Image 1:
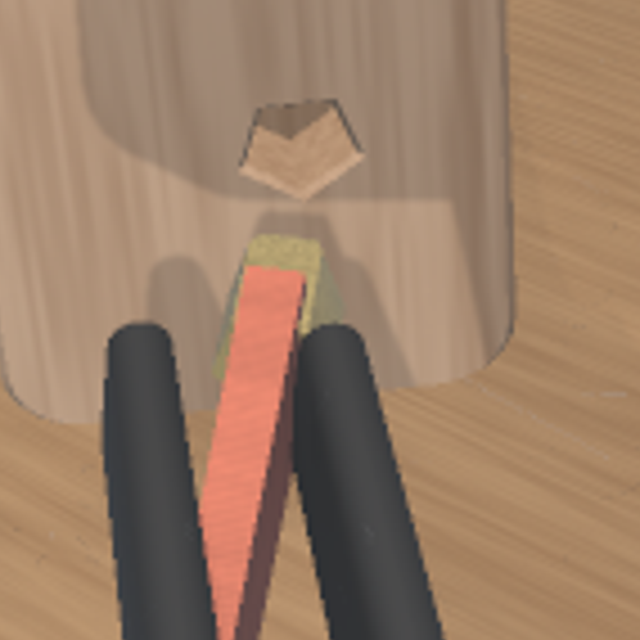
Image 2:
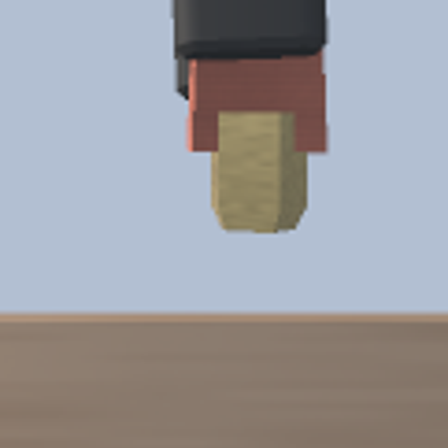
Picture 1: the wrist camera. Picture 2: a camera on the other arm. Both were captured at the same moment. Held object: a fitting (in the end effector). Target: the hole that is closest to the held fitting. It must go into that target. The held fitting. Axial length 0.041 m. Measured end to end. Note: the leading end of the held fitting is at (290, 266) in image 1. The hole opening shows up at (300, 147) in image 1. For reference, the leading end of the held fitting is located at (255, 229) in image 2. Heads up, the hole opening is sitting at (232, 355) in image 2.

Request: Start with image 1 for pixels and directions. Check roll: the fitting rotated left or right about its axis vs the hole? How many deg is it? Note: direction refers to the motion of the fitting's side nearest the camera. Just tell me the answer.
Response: 3° right
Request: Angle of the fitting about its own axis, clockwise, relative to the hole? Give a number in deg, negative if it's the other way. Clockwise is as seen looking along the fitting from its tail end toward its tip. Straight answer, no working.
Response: 3
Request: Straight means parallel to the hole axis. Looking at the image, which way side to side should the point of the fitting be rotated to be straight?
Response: Left
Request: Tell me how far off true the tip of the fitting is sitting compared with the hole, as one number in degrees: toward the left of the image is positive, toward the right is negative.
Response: -17°
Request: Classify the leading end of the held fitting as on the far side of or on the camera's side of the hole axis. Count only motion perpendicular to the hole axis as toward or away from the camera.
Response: far side
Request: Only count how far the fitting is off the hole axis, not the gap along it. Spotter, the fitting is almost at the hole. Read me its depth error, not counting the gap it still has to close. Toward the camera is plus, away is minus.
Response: -1.5 mm
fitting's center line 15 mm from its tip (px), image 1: (255, 443)
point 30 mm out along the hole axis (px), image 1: (391, 493)
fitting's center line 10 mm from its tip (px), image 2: (256, 97)
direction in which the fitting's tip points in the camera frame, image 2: [0.00, 1.00, 0.01]
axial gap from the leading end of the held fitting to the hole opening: 9.2 mm
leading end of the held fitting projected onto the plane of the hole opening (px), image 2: (262, 351)
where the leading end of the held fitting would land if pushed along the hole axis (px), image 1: (268, 173)
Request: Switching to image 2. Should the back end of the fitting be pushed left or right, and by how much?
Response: Left, 3°
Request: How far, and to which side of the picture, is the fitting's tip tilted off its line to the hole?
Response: 3° to the left
